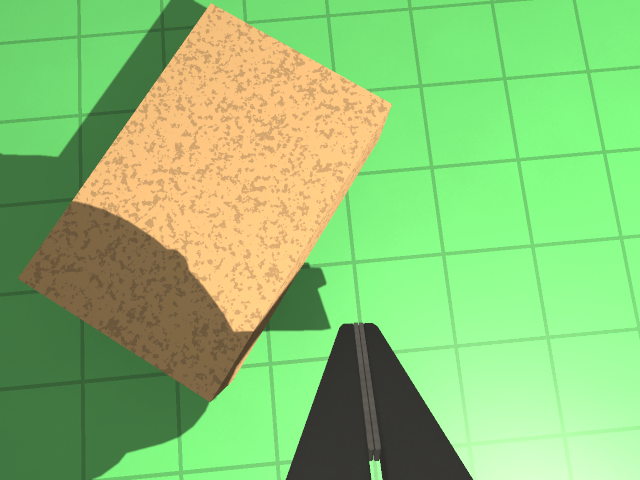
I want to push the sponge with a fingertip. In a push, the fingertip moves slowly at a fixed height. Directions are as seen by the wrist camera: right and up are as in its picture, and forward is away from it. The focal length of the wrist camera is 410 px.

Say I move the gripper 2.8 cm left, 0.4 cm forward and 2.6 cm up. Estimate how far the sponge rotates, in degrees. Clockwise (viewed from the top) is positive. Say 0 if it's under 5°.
0
